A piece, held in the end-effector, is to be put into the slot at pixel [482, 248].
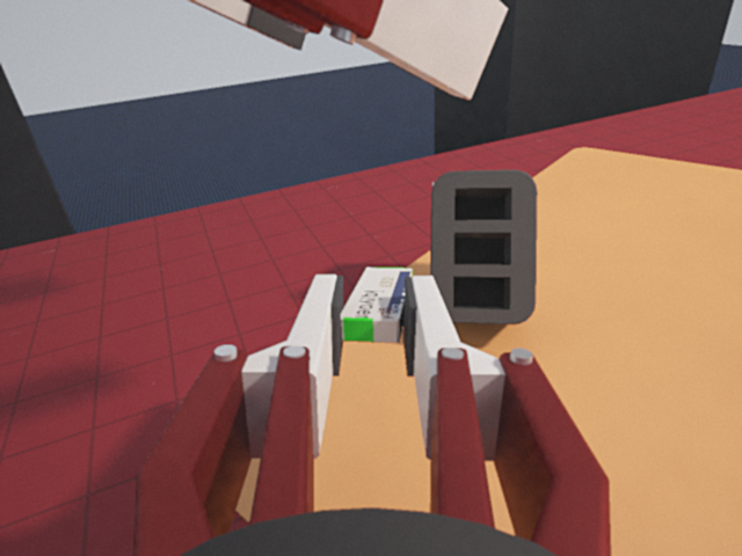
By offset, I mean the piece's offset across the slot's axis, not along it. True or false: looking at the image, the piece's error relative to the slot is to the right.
False
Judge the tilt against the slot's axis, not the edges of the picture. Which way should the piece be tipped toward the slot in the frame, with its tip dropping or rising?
dropping
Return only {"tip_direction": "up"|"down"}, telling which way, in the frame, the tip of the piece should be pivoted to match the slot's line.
{"tip_direction": "down"}
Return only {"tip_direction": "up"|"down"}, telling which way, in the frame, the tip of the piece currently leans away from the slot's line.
{"tip_direction": "up"}
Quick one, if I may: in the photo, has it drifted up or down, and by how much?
Down, 12.6 mm
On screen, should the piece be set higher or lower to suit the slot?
higher
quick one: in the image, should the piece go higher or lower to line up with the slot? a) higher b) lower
a
